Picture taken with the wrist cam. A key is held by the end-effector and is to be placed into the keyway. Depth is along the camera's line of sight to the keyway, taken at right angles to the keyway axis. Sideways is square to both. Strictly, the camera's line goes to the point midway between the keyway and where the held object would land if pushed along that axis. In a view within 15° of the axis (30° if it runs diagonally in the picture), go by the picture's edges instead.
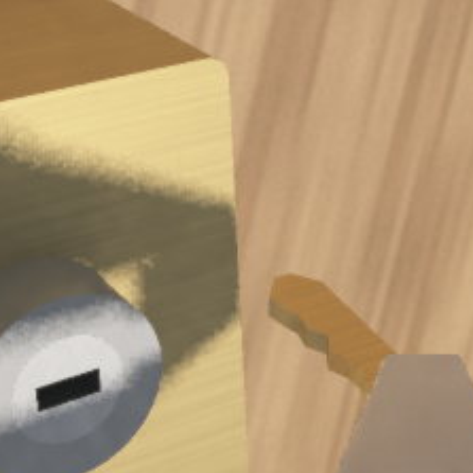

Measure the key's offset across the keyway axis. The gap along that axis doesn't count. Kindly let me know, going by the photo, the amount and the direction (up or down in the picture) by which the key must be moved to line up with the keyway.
Down, 23.5 mm

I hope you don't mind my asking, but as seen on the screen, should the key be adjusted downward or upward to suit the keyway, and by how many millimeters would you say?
Downward, 23.5 mm

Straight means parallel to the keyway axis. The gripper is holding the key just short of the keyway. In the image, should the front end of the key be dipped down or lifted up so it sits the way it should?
down

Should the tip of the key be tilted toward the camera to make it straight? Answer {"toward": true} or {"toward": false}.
{"toward": false}

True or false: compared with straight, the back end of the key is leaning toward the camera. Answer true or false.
false

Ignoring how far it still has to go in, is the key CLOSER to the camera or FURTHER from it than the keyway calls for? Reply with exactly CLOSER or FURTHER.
FURTHER
